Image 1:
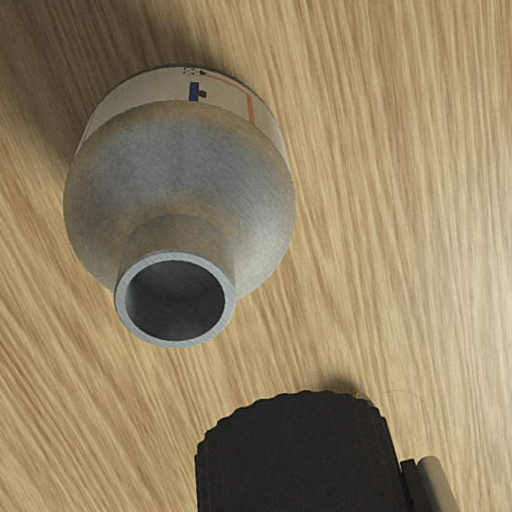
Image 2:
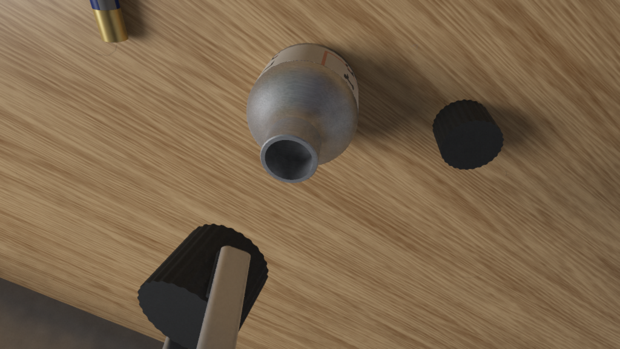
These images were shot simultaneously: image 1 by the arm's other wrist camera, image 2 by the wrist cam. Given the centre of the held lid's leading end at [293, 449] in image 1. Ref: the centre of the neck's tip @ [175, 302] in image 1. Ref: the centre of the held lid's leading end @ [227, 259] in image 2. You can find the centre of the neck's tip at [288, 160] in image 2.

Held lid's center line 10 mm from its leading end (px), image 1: [302, 503]
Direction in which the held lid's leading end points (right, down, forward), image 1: [-0.17, -0.67, 0.72]
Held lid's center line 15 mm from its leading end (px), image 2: [205, 290]
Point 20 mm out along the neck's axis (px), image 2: [280, 188]
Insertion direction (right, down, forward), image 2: [0.12, -0.60, 0.79]
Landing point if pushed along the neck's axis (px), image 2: [257, 183]
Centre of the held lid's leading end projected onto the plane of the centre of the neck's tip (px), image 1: [273, 296]

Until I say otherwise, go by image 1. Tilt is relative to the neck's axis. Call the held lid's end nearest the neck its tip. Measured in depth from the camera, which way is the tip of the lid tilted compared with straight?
Toward the camera

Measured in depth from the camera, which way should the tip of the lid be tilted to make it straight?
Away from the camera

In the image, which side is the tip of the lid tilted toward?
Left

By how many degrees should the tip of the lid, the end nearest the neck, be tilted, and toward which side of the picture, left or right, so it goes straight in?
3.9° to the right

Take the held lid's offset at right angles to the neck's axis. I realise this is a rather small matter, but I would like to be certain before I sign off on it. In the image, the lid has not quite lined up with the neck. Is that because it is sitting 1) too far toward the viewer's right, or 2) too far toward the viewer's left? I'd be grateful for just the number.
1

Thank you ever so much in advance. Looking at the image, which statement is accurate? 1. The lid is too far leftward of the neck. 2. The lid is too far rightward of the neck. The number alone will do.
2
